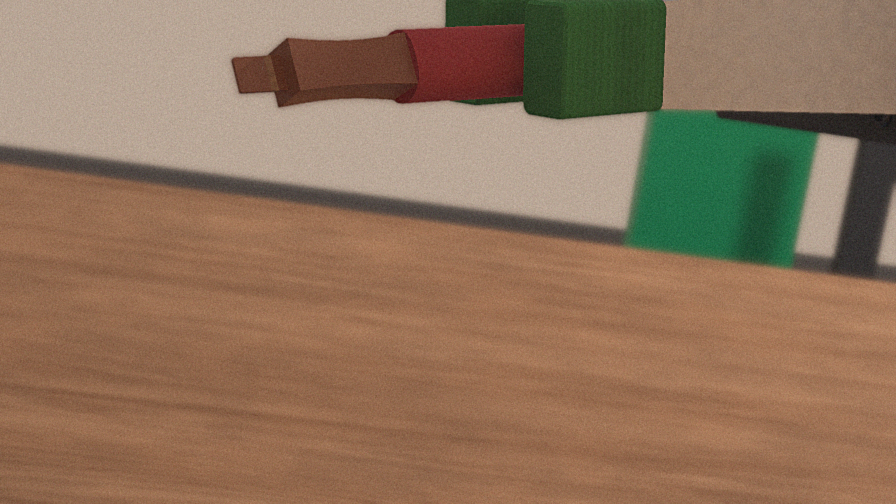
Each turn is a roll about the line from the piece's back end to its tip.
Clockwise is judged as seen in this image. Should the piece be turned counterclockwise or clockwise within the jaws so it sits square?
Clockwise

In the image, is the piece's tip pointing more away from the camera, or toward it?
Toward

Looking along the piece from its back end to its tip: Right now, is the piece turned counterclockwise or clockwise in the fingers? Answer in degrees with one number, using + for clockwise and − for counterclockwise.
+27

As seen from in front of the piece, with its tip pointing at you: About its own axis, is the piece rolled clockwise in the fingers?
No

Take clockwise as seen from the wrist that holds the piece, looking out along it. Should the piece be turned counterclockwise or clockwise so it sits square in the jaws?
Counterclockwise
